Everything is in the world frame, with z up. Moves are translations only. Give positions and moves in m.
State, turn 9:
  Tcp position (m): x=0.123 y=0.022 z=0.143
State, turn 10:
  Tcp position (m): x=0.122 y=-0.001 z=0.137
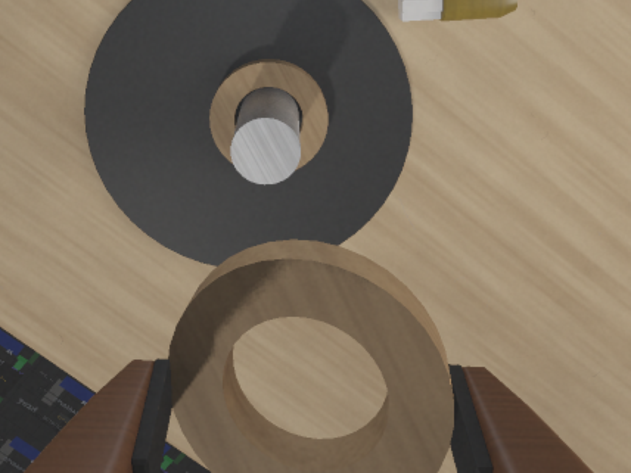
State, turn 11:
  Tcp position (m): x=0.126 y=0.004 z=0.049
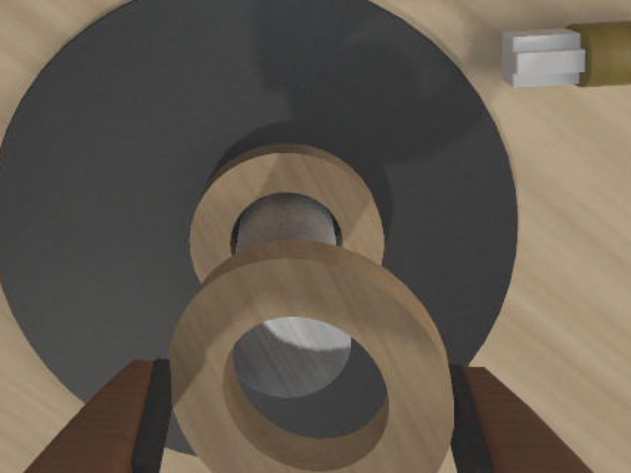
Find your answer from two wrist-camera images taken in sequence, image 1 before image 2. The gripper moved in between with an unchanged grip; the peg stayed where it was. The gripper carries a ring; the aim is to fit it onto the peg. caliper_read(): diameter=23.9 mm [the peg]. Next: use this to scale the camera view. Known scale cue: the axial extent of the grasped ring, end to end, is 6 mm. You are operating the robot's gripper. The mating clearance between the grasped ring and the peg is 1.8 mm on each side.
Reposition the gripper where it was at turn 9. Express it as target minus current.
x=-0.003 y=0.018 z=0.094
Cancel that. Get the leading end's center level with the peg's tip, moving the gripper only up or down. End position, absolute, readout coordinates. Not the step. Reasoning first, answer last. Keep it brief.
Now at x=0.126 y=0.004 z=0.049
Move by x=0.000 y=0.000 z=-0.006
x: 0.126 + 0.000 = 0.126
y: 0.004 + 0.000 = 0.004
z: 0.049 - 0.006 = 0.043
Answer: x=0.126 y=0.004 z=0.043
